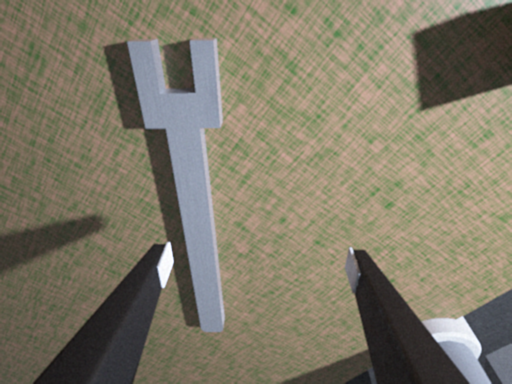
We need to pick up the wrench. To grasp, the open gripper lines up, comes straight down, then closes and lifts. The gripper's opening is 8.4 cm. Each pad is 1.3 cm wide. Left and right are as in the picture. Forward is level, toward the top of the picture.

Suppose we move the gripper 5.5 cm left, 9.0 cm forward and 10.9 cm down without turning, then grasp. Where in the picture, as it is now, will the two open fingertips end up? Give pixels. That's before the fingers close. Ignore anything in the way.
[110, 24] and [242, 27]

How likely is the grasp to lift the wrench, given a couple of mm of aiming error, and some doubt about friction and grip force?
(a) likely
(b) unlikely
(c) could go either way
b

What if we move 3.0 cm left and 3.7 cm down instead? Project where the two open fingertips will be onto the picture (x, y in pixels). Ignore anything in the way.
[137, 207] and [280, 211]

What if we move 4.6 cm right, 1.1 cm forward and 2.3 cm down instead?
[267, 207] and [428, 211]

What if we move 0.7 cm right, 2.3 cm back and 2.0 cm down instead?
[197, 258] and [344, 262]

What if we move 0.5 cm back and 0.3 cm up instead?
[171, 264] and [346, 269]
